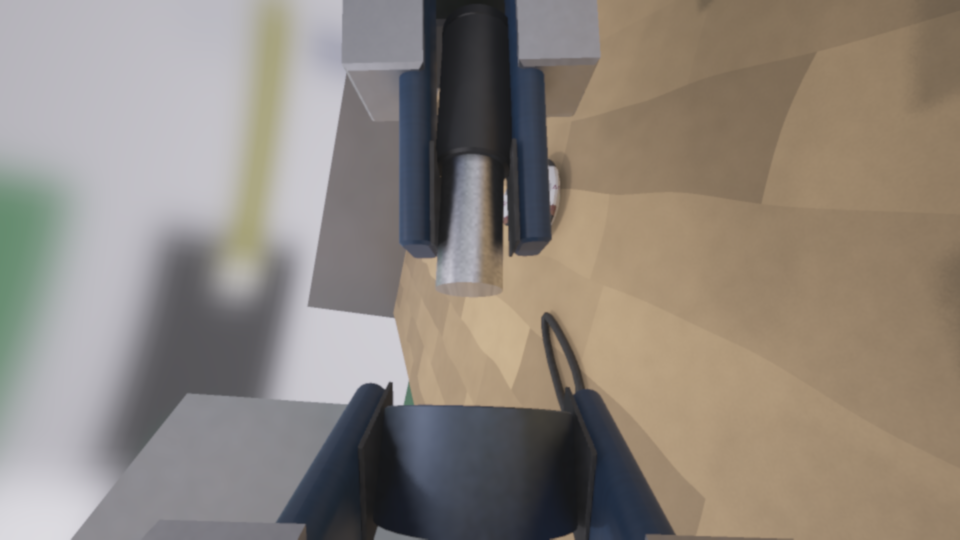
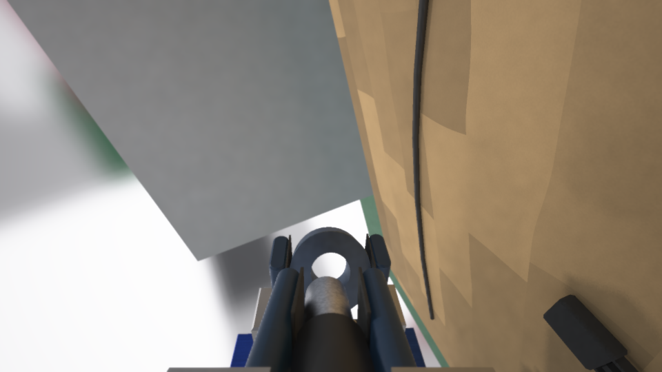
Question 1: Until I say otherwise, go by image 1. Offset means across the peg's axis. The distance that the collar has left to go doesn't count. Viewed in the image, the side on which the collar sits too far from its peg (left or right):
Right

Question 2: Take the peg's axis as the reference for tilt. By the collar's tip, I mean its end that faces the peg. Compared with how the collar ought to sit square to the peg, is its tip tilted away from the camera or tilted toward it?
Away from the camera
